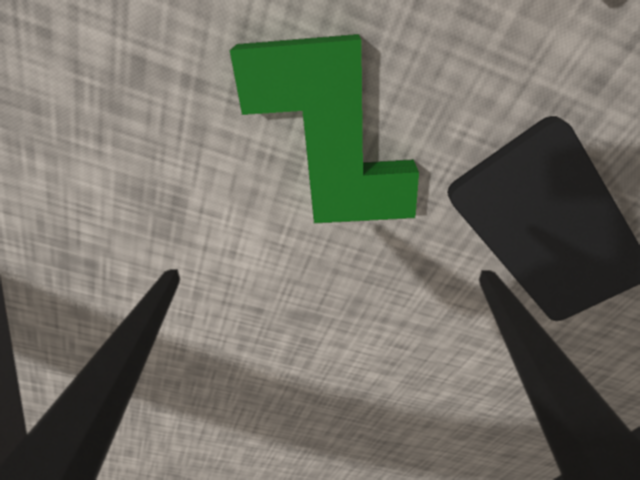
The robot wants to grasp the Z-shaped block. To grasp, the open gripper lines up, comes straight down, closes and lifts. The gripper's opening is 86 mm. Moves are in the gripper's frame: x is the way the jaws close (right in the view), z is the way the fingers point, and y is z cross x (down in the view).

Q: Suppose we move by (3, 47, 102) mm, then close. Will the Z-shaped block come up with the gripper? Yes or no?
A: No
